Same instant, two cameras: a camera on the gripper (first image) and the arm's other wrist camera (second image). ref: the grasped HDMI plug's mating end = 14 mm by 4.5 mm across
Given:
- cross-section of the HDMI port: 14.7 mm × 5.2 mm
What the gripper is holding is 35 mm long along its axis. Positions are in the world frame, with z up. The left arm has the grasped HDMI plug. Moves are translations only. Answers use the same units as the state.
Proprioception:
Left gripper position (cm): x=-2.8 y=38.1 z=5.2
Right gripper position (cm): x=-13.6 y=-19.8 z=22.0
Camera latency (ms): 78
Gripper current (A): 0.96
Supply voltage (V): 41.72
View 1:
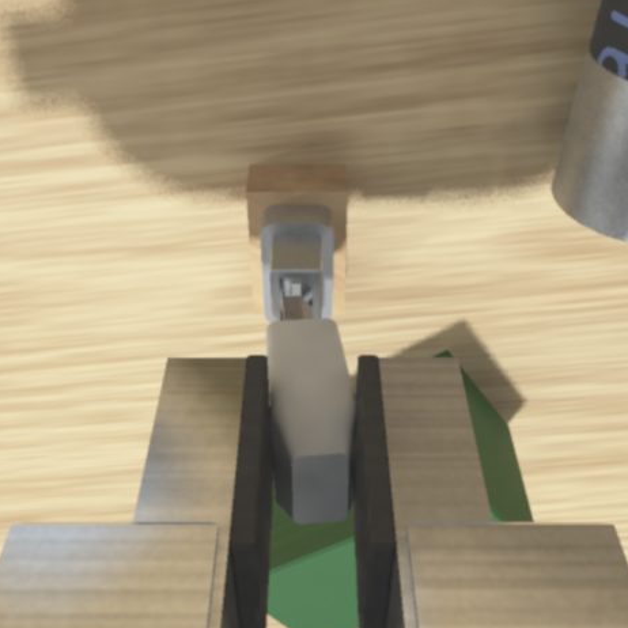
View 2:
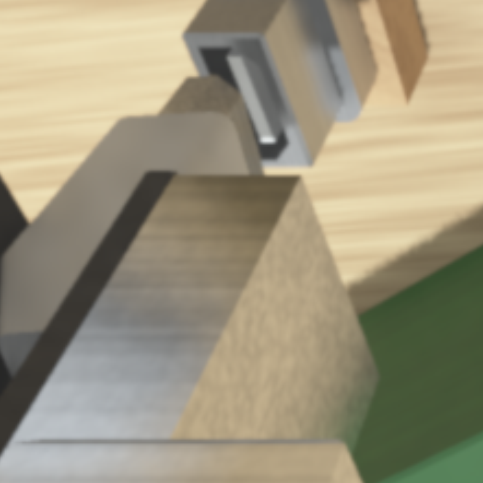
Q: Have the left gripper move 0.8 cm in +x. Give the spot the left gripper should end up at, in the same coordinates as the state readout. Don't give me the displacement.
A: x=-2.0 y=38.1 z=5.2

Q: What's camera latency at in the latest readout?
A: 78 ms
